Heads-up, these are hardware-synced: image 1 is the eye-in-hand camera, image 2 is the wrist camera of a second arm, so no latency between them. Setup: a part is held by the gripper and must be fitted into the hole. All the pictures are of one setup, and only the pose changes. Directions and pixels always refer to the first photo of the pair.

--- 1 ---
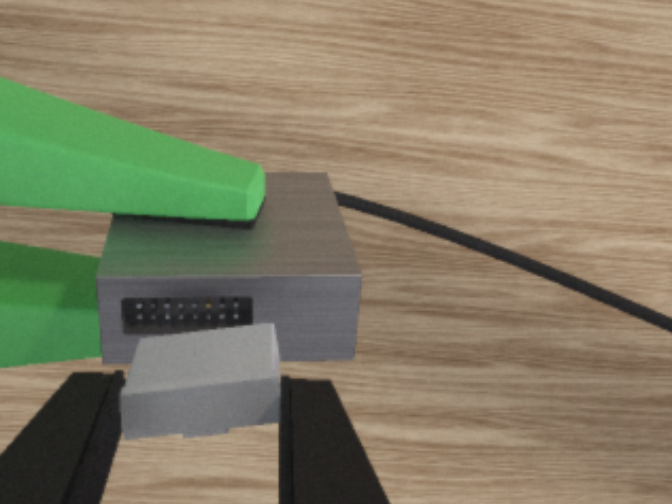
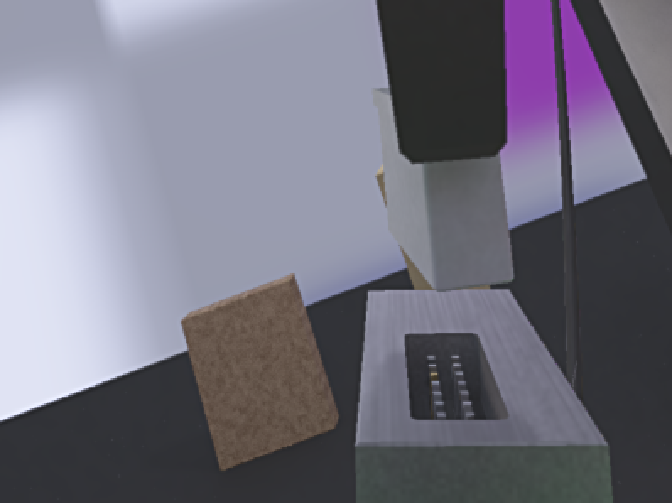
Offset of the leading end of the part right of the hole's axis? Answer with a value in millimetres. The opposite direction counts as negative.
+4
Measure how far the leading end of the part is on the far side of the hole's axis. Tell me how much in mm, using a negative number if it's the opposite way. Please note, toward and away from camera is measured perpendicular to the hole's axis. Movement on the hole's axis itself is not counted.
0
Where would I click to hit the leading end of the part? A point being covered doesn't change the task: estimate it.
[209, 348]
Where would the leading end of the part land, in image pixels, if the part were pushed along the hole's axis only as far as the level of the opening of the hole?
[209, 316]
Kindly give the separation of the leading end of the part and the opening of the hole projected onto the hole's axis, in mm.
9 mm

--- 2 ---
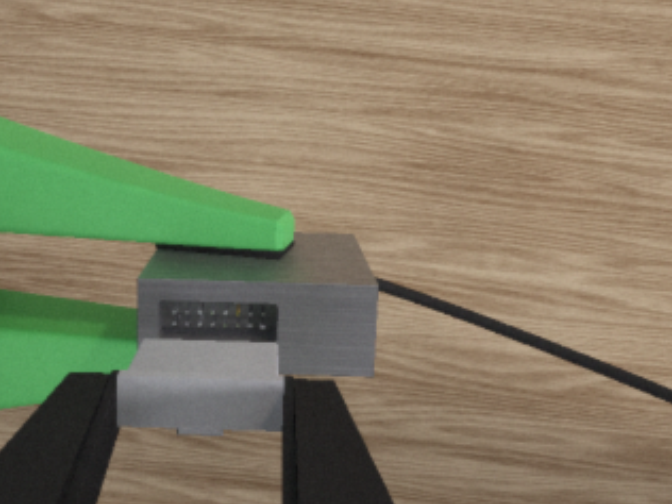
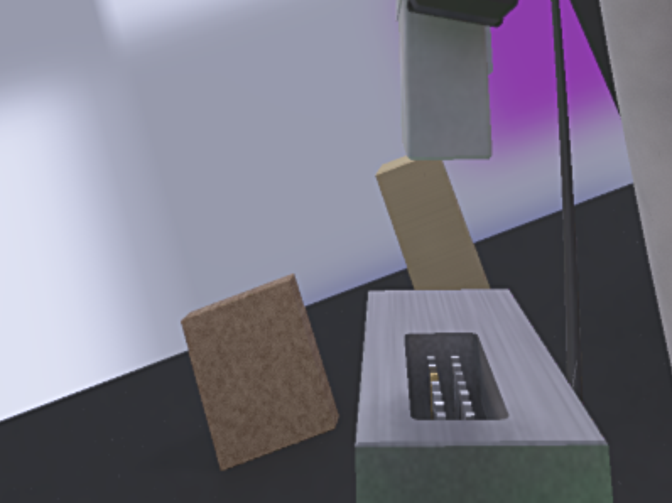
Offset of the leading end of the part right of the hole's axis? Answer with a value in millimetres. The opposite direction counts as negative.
0
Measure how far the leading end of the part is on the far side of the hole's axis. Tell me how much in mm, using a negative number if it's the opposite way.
0
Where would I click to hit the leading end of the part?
[209, 361]
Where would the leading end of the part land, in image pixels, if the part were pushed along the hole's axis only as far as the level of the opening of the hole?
[218, 322]
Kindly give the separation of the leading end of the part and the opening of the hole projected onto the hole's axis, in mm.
20 mm

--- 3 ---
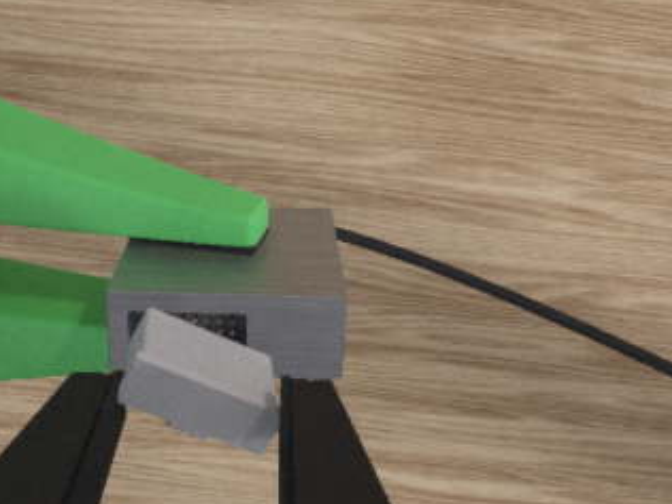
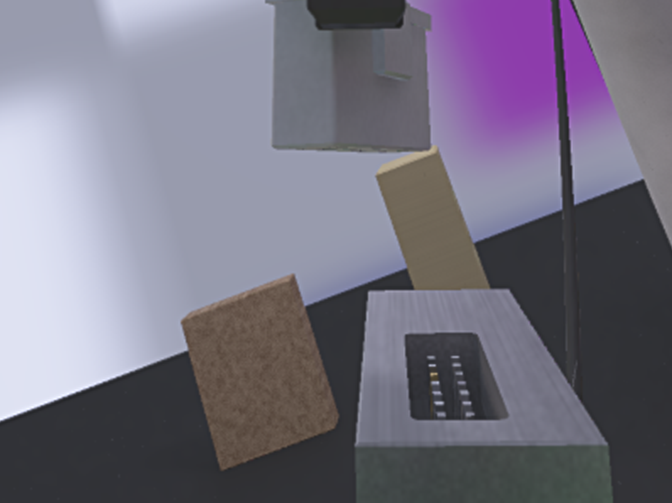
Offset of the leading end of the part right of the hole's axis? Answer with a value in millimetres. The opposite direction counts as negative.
+3
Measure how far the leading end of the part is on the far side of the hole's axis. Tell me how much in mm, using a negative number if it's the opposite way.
-9
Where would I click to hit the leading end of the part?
[201, 349]
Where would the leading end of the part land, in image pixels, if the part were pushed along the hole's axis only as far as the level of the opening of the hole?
[211, 293]
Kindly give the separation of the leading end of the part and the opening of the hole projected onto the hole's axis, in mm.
20 mm

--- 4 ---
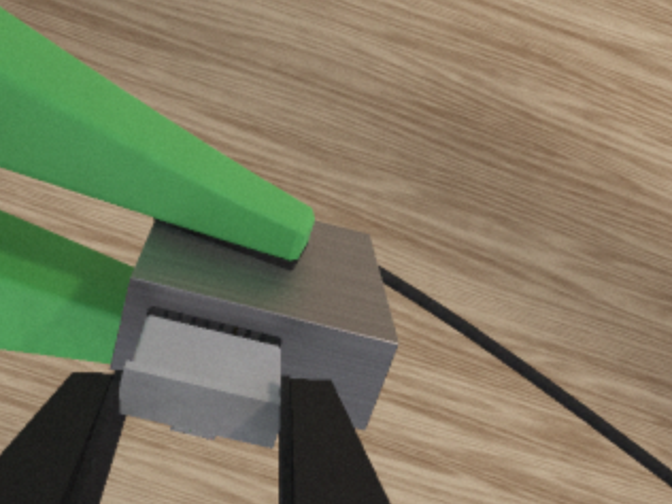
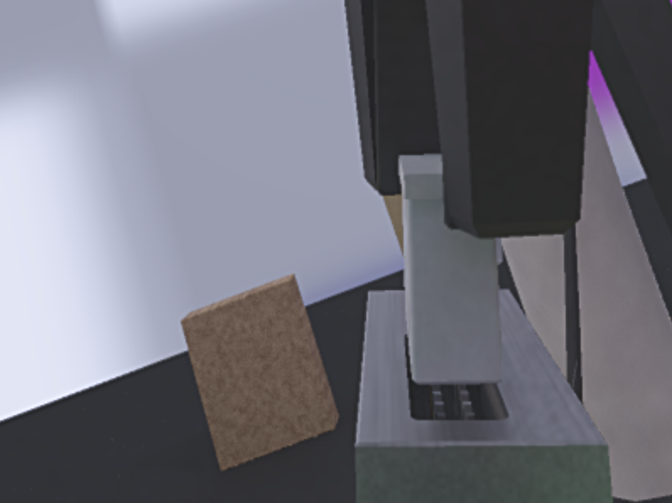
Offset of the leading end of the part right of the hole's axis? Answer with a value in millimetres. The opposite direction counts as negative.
0
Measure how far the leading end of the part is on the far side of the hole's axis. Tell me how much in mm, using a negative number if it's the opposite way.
0
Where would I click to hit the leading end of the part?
[209, 348]
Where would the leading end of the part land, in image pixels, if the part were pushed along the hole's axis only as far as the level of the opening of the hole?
[210, 341]
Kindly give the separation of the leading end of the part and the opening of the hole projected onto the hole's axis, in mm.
2 mm

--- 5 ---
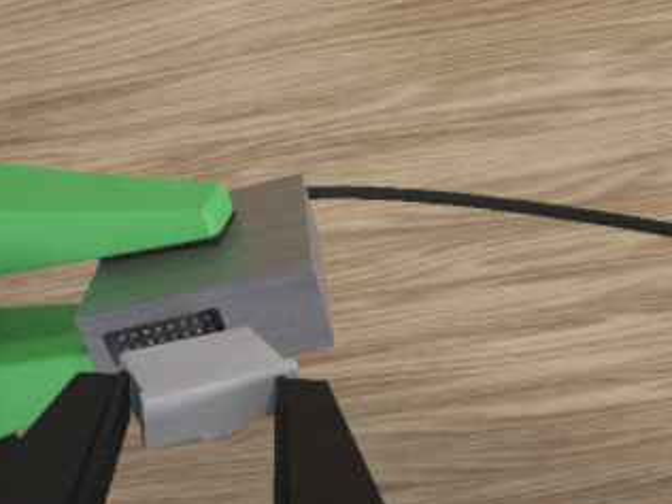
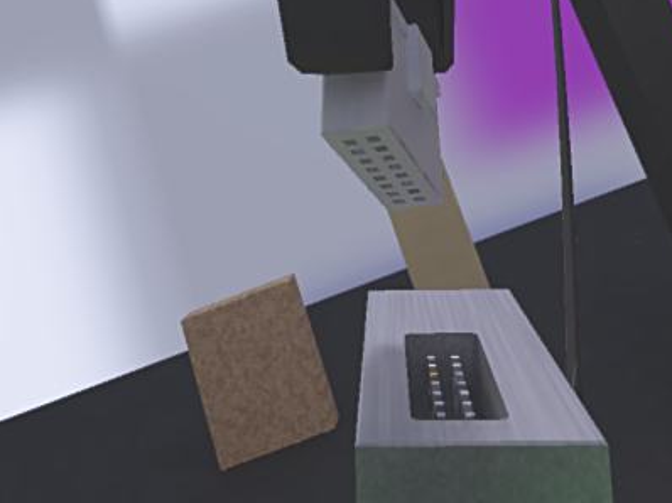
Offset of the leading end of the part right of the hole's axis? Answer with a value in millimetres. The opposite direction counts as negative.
+5
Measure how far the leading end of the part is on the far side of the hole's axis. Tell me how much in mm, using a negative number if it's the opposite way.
-8
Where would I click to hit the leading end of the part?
[187, 358]
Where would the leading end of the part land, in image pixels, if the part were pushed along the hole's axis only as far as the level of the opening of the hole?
[196, 304]
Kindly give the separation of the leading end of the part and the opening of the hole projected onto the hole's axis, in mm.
17 mm

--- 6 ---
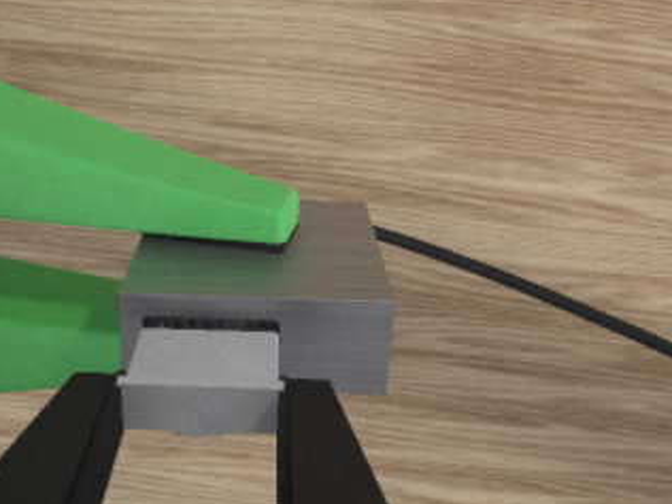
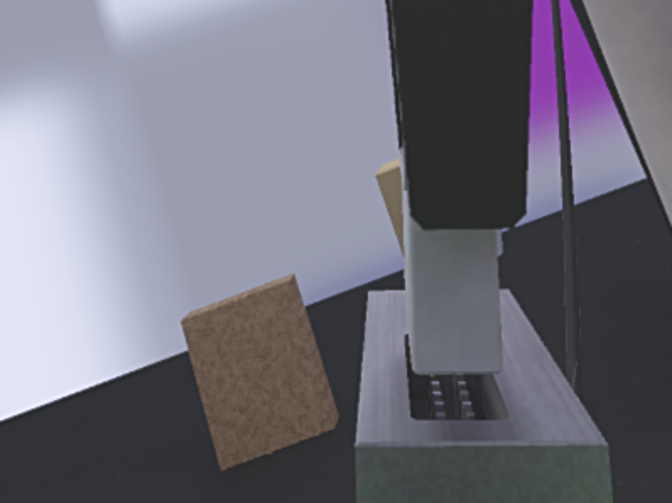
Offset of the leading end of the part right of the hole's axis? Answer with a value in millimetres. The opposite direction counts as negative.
0
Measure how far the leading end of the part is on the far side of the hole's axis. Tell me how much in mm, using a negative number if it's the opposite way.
0
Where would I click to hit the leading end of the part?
[209, 348]
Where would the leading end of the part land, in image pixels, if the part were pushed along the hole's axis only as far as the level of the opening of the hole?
[211, 338]
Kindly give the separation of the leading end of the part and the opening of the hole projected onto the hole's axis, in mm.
3 mm
